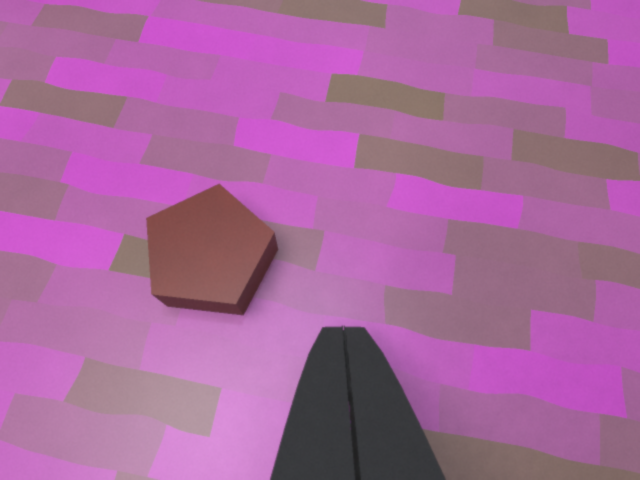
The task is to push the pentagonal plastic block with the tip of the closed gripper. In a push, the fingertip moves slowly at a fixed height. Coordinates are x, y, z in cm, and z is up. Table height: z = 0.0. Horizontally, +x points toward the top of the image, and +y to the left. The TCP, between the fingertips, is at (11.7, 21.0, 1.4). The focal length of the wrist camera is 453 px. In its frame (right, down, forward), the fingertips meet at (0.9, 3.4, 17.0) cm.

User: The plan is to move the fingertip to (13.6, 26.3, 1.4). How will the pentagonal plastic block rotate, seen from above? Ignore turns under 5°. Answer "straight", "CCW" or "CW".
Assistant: CW

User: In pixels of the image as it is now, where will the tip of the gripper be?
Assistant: (206, 282)

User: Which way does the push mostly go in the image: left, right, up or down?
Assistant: left
